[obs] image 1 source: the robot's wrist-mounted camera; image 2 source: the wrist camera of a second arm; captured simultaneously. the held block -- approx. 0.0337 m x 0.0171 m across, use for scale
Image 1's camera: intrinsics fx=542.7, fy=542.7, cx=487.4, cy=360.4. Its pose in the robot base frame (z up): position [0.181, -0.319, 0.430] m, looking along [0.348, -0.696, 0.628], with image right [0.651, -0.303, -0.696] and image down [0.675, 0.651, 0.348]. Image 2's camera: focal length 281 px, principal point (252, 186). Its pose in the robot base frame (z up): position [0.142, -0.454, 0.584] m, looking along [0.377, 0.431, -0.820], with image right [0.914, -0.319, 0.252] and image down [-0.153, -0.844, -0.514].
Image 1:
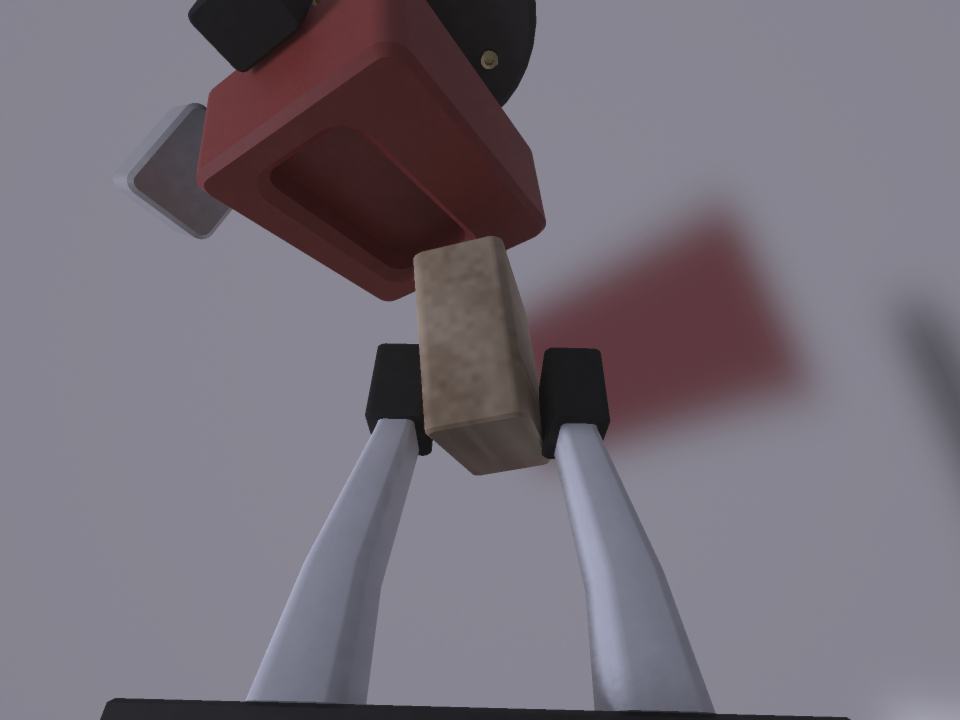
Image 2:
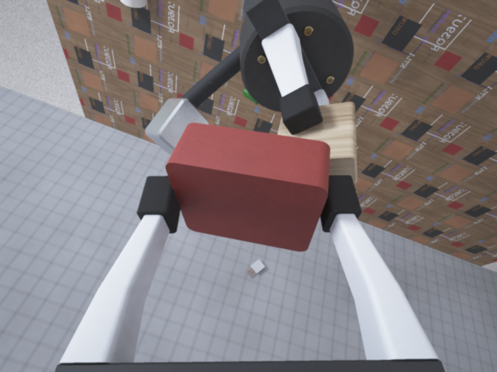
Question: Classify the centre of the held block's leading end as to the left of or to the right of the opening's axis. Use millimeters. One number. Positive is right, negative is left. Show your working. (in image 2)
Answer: Leading end at (313, 173), opening at (256, 166)
Gap along the axis ≈ 7.2 mm
Pushed straight in, it lands at (312, 186)
Its miss has a component of 58.5 px right
Scale that way ≈ 2.55 px/mm
Offset = 58.5 / 2.55 = 22.9 mm
Answer: 22.9

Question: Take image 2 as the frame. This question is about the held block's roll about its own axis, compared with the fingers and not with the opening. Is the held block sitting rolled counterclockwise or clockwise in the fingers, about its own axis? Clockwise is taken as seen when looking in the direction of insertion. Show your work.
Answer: Across its leading end, its midline runs from (275, 175) to (355, 171)
Square in the fingers, that would run from (278, 180) to (353, 164)
So it's rolled about 13° counterclockwise
Answer: Counterclockwise

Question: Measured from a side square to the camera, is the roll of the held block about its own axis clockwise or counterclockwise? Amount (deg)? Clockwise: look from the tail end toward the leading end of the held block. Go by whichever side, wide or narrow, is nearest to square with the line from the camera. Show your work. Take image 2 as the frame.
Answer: Across its leading end, its midline runs from (275, 175) to (355, 171)
Square to the camera, that would run from (274, 169) to (354, 176)
So it's rolled about 12° clockwise
Answer: 12° clockwise

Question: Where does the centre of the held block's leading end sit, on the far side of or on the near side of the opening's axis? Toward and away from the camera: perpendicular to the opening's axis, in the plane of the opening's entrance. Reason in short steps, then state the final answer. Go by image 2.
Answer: Image 2: leading end at (313, 173), opening at (256, 166)
Image 1: leading end at (476, 289), opening at (377, 218)
Let g be the gap along the axis, d the offset away from image 2's camera, and s the offset to the right in image 2
s ≈ 23.0 mm
In image 2 it looks 3.5 mm out along the axis: 0.76 g - 0.64 d + 0.09 s = 3.5
In image 1 it looks 19.8 mm across the axis (right is positive): 0.76 d + 0.66 s = 19.8
Solving: g = 7.0 mm, d = 6.1 mm
Answer: Far side

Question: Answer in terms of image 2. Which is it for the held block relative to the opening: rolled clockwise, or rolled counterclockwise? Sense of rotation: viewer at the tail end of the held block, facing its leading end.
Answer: Clockwise

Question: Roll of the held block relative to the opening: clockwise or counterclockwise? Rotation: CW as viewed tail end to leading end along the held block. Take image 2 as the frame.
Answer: Clockwise

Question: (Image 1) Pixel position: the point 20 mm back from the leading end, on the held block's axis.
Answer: (486, 376)

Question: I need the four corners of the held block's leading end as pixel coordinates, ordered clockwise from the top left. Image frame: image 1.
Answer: (413, 253), (497, 233), (525, 318), (459, 332)

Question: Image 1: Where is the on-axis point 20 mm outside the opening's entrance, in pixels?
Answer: (380, 310)

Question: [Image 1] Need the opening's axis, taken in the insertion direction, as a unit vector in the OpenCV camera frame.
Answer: [-0.11, -0.90, 0.43]

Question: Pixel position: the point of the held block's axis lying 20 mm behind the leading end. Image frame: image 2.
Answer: (316, 140)

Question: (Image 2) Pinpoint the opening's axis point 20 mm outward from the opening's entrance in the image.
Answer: (265, 132)

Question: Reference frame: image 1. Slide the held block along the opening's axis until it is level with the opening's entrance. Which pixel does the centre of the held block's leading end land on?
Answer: (472, 261)

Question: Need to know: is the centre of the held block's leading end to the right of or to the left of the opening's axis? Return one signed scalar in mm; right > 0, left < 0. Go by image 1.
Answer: 18.2

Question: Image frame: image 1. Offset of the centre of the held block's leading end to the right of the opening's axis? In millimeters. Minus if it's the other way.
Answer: 18.2

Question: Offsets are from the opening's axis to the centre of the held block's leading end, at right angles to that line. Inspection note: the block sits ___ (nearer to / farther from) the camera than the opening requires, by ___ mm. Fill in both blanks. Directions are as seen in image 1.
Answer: Farther from, 15.4 mm

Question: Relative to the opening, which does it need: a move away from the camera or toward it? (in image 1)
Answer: toward
